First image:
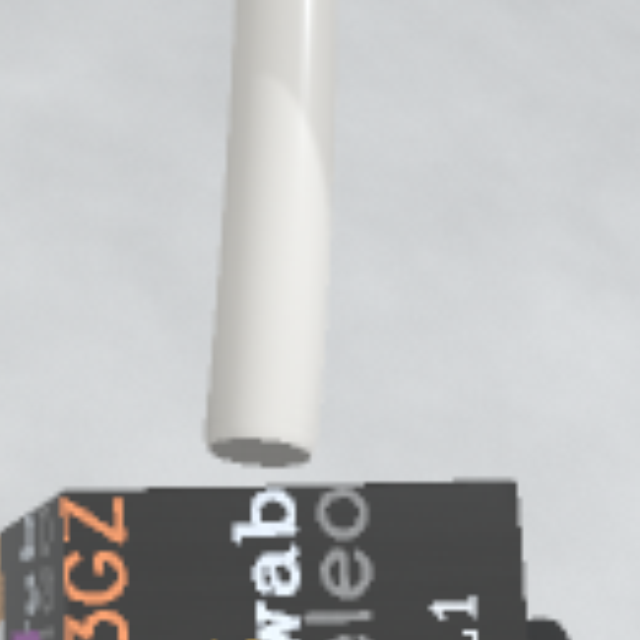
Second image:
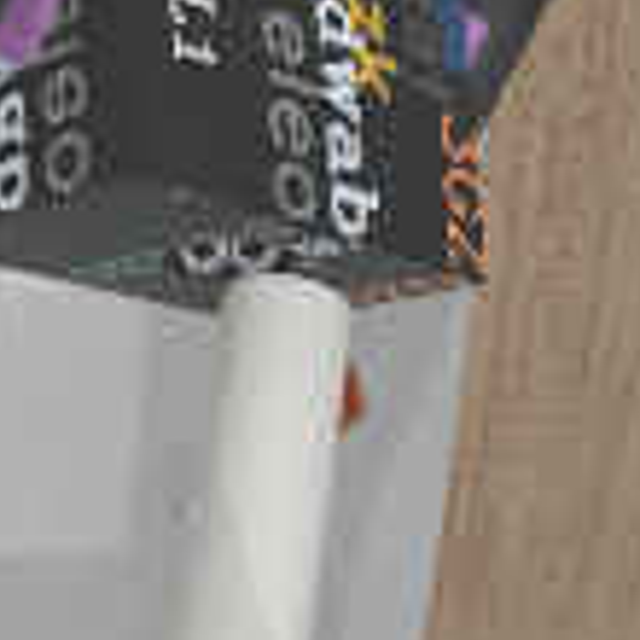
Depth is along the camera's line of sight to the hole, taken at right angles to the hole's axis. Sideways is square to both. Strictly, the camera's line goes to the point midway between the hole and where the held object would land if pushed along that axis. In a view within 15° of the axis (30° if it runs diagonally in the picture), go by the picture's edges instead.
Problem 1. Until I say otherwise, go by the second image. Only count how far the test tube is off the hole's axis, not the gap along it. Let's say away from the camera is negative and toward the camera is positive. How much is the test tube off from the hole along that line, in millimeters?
+2.8 mm
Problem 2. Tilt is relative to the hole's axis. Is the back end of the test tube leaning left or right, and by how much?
Left, 9°
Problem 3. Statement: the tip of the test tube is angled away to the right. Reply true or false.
true
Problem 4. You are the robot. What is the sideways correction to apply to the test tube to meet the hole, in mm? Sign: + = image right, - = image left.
-4.3 mm
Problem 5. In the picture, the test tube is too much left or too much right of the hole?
Too much right
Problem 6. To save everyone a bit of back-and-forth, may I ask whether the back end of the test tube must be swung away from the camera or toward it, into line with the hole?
Away
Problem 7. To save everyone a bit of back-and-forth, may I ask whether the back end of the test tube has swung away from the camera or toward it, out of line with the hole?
Toward
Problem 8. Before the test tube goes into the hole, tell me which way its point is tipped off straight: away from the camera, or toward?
Away
